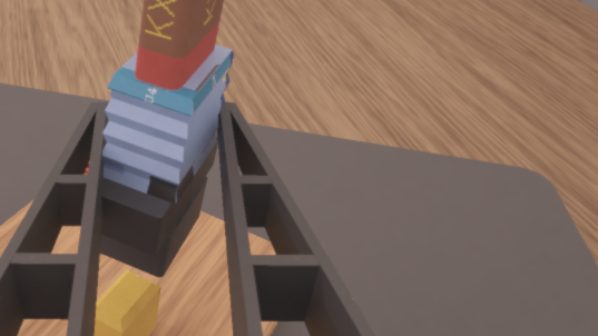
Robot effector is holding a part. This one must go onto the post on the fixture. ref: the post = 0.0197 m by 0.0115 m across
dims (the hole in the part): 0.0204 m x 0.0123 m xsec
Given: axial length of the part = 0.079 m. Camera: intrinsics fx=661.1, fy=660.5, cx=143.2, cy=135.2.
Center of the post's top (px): (124, 294)
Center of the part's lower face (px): (148, 232)
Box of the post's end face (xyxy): [96, 271, 151, 319]
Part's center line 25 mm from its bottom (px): (161, 153)
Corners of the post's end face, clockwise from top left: (128, 271), (151, 283), (120, 319), (96, 306)
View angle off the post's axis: 42°
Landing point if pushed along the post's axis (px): (142, 292)
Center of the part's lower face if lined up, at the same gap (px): (130, 233)
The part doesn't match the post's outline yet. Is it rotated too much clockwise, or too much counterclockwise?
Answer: It's rotated too much counterclockwise.
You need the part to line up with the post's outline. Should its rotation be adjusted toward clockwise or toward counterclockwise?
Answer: It should be adjusted toward clockwise.
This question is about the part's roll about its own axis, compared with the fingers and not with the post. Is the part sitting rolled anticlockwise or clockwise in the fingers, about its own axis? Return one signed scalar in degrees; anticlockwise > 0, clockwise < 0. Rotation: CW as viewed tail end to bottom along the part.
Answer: -23
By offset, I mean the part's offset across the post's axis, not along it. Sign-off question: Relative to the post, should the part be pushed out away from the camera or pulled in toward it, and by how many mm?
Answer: In toward the camera, 1.3 mm
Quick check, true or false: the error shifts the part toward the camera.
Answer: False
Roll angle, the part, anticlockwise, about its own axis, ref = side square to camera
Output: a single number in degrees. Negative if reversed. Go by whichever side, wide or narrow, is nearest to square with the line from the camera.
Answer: -18
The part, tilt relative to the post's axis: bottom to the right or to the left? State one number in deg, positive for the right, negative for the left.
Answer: -2
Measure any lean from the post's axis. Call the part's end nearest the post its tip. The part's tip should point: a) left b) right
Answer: b
